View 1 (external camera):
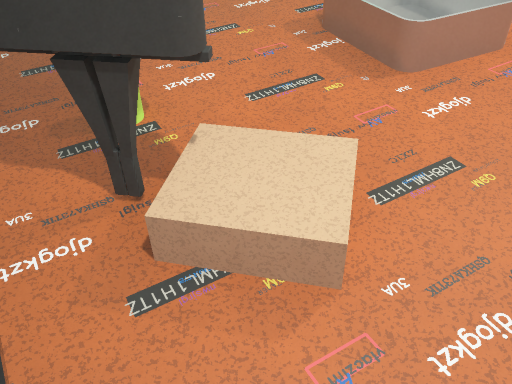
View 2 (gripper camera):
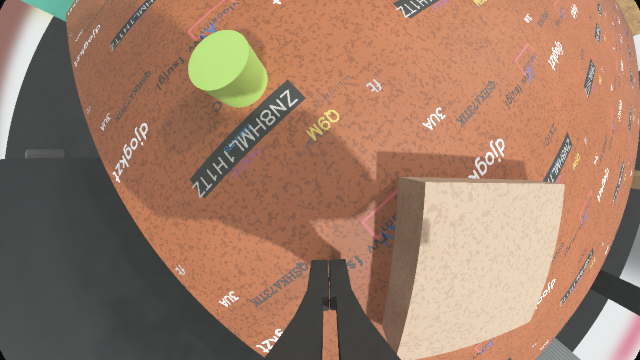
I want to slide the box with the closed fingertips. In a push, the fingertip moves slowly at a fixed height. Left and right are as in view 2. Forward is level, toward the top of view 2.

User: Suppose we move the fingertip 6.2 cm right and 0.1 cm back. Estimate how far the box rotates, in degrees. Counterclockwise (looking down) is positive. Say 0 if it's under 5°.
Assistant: 0
